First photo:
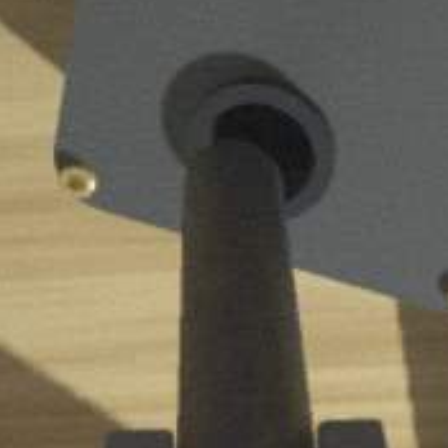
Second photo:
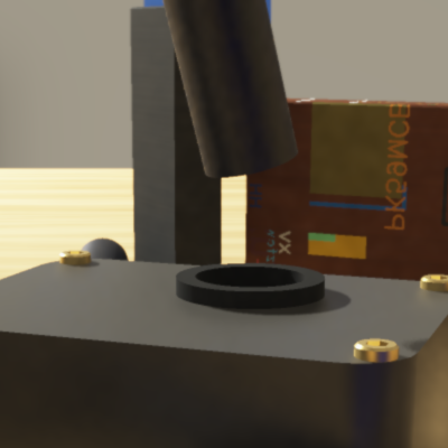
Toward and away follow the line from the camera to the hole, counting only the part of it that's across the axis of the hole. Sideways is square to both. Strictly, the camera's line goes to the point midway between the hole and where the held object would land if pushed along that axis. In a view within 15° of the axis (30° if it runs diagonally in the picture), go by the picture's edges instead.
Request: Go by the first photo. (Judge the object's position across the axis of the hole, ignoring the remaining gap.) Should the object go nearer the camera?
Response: No
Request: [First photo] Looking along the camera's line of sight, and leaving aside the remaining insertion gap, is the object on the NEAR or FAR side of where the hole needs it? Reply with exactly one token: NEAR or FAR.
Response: NEAR
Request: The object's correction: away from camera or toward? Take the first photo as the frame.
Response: Away from the camera.
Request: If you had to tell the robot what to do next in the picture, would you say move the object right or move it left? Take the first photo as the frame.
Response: I'd say move it right.
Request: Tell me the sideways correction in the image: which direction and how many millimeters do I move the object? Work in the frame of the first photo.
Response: Right, 2 mm
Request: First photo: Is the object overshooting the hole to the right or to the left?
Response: left
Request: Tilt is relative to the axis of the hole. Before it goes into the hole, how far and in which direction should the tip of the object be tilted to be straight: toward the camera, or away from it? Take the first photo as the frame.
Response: 13° toward the camera
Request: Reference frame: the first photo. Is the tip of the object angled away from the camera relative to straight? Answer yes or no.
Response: yes
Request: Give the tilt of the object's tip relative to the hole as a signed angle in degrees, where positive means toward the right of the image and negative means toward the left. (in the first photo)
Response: -8°
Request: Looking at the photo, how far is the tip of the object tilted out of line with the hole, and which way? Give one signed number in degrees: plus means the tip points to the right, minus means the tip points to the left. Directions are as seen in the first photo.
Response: -8°
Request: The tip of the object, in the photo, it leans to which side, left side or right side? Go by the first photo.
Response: left
